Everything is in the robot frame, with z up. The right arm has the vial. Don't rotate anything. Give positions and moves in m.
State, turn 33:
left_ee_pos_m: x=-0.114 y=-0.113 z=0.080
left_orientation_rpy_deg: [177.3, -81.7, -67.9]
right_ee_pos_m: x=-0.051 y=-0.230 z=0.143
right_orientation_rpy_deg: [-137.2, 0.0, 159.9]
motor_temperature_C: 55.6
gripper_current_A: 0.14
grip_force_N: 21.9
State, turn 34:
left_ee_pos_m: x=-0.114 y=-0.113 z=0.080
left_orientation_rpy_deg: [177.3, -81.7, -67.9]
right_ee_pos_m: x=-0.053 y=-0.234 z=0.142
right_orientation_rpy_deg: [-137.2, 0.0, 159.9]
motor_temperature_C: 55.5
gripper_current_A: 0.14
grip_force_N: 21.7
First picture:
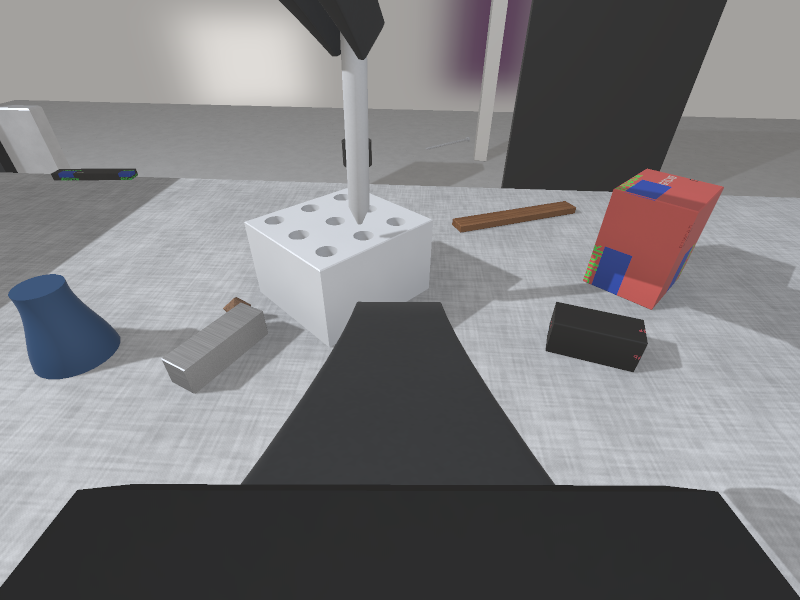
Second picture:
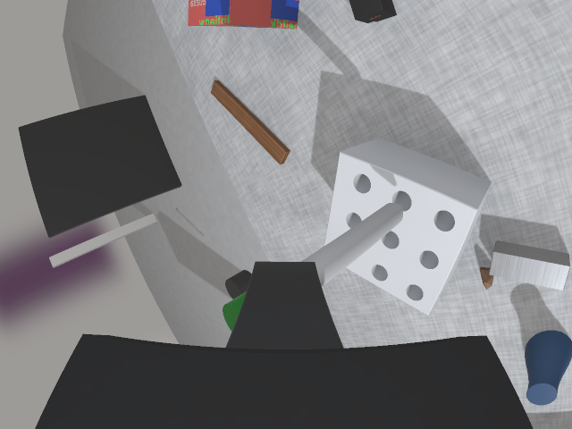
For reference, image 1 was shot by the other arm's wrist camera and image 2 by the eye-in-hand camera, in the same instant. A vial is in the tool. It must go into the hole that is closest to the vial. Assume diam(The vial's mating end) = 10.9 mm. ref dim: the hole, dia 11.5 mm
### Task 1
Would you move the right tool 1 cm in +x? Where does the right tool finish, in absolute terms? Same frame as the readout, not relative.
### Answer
x=-0.043 y=-0.234 z=0.142
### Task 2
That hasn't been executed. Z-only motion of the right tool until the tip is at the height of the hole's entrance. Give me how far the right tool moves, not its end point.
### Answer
x=0.000 y=0.000 z=-0.009
